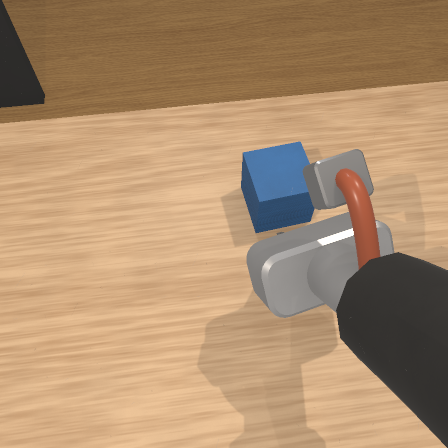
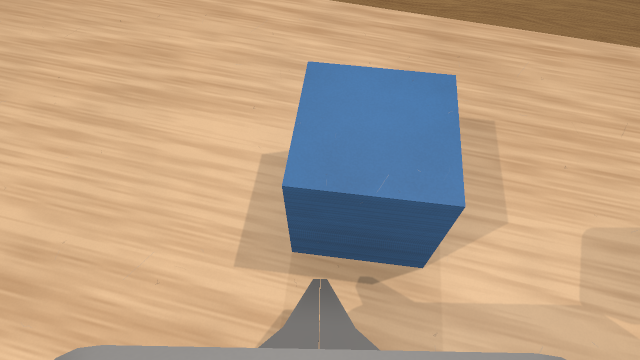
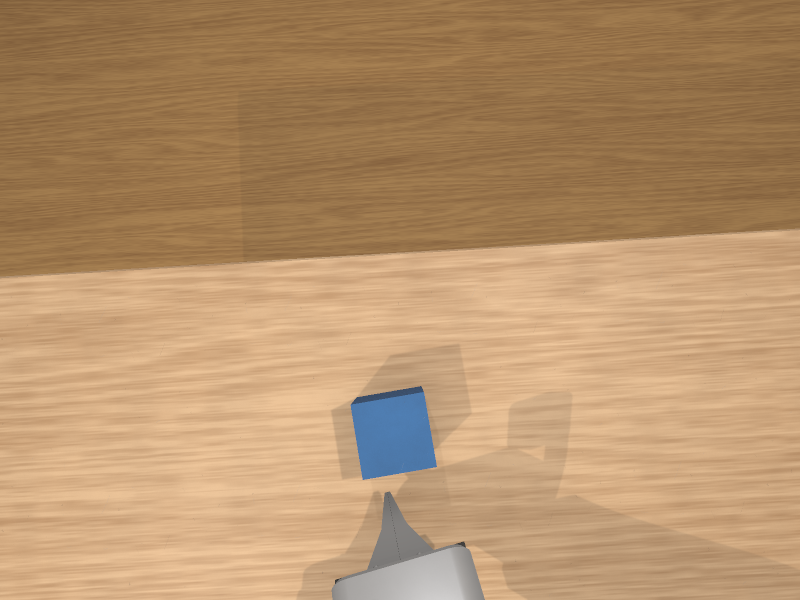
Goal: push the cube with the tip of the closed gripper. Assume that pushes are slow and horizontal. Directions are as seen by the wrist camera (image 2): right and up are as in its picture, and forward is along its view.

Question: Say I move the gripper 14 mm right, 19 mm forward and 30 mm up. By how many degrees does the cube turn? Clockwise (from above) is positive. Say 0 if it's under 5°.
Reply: 0

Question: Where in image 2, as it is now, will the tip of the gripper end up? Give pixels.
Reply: [353, 200]

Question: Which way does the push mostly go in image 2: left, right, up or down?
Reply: up

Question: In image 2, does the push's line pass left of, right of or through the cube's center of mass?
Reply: Through it
